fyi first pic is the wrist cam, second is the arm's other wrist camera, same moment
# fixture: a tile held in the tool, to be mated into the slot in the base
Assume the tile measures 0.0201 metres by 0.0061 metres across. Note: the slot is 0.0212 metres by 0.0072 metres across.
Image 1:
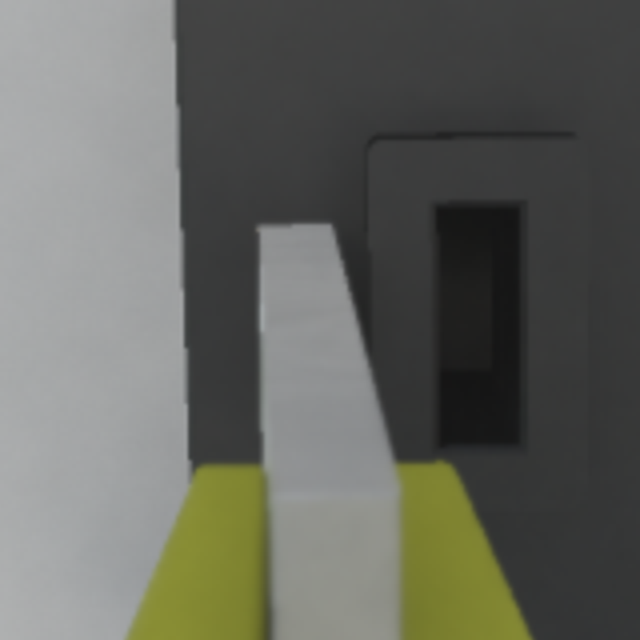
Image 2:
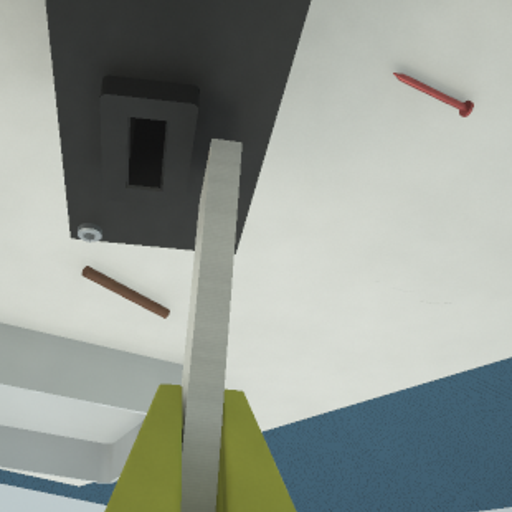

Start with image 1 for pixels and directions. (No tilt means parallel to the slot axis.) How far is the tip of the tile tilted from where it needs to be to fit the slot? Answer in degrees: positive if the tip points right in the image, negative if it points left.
-2.1°
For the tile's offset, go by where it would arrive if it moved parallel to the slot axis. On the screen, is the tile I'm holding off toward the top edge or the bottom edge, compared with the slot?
bottom
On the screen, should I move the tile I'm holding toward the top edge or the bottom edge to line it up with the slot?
top
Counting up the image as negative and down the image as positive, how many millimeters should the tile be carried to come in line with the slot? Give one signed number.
-0.7 mm
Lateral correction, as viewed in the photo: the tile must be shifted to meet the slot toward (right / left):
Right
